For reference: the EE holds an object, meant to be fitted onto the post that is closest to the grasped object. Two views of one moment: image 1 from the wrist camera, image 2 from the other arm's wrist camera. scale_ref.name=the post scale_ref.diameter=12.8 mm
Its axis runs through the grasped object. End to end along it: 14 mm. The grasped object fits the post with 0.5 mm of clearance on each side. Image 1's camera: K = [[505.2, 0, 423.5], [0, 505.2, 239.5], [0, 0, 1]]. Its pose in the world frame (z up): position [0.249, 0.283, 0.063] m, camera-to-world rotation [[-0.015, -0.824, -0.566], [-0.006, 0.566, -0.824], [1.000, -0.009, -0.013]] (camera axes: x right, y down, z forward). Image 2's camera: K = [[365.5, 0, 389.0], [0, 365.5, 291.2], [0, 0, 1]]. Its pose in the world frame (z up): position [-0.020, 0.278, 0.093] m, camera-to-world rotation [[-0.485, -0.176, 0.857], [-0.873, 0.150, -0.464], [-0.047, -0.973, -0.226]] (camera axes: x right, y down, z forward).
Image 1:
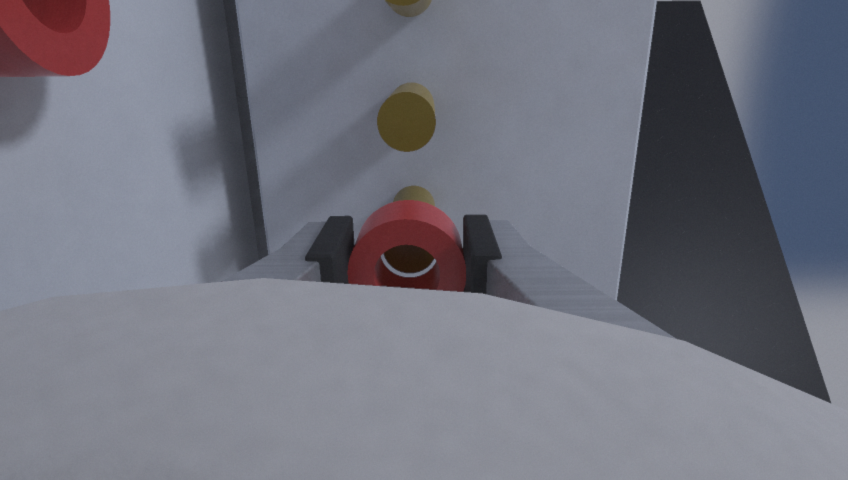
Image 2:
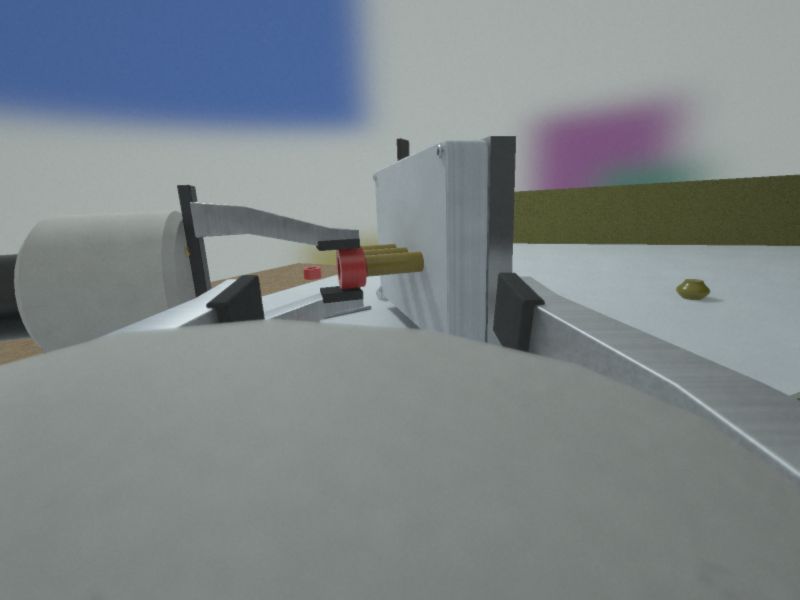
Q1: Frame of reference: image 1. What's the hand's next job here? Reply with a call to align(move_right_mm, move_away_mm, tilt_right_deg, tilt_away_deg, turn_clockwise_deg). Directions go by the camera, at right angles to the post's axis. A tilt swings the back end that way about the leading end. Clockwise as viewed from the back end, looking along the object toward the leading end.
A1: align(0.0, 0.3, 0, 0, 0)
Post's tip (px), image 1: [409, 248]
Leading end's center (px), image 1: [409, 250]
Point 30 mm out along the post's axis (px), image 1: [403, 309]
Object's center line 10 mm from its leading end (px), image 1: [407, 267]
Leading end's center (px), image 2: [362, 266]
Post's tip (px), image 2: [365, 266]
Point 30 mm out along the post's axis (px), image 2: [315, 270]
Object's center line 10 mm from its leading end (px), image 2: [346, 268]
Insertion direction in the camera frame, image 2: [0.96, -0.10, 0.24]
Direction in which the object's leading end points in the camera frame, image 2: [0.97, -0.10, 0.24]
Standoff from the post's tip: 1.6 mm
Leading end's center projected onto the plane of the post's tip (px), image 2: [365, 266]
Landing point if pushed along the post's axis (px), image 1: [409, 247]
